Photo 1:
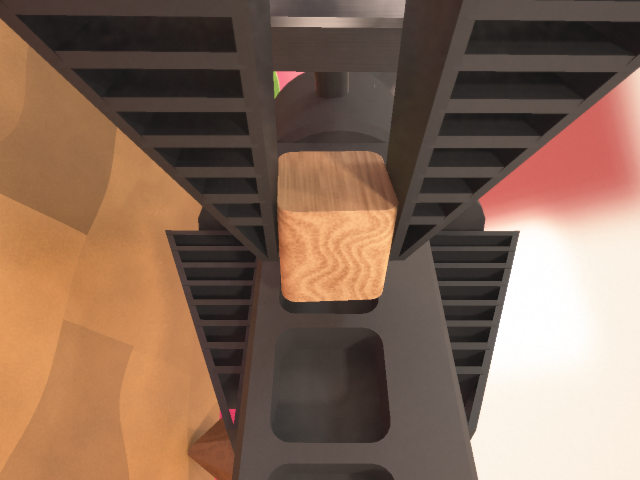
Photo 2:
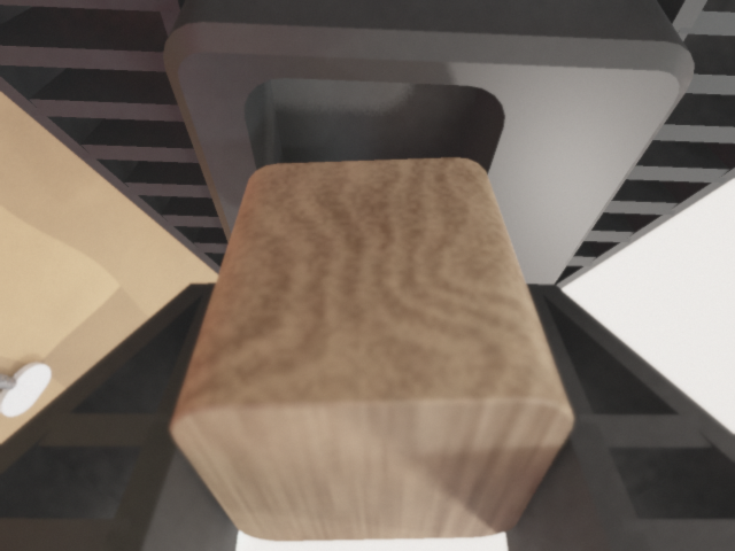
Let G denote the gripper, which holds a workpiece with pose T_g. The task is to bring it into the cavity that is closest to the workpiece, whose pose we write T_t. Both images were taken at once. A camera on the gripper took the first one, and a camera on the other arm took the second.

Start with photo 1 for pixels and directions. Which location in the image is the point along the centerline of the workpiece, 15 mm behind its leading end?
(332, 218)
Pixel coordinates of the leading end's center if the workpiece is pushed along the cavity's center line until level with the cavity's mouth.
(329, 281)
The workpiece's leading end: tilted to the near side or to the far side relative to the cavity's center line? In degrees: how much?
12.1° to the near side
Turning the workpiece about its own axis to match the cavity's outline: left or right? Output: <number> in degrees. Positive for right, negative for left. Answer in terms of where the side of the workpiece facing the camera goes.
-3.8
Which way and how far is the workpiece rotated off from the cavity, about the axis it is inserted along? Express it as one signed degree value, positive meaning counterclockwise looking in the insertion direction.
+3.8°
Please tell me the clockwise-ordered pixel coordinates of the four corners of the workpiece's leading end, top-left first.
(282, 235), (369, 233), (385, 299), (281, 303)
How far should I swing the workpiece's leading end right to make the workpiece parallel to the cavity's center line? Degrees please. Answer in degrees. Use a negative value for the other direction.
+0.9
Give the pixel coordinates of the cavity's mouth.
(328, 270)
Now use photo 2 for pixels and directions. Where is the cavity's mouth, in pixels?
(371, 183)
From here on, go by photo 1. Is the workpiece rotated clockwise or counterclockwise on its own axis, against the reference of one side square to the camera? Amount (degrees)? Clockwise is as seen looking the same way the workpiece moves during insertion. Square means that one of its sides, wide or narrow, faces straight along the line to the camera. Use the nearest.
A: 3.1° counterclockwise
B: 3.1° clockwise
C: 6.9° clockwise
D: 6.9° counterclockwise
D
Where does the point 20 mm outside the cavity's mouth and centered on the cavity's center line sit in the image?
(329, 224)
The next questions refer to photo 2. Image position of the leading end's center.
(370, 254)
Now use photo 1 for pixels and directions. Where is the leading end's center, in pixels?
(329, 265)
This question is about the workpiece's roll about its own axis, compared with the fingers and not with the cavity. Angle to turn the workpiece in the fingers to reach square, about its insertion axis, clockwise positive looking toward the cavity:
+2.2°
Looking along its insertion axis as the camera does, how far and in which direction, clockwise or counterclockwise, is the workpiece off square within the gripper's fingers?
It's 2.2° counterclockwise off square in the fingers.
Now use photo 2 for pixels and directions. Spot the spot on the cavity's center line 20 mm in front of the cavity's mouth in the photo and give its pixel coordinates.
(367, 339)
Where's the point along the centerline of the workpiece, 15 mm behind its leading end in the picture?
(371, 365)
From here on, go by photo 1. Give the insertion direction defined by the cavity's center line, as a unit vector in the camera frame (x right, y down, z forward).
[0.00, 0.61, 0.79]
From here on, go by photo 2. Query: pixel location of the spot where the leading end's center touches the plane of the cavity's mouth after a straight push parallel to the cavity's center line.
(371, 203)
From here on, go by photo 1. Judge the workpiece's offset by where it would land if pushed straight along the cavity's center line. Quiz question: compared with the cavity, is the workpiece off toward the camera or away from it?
Toward it
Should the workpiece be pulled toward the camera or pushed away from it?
pushed
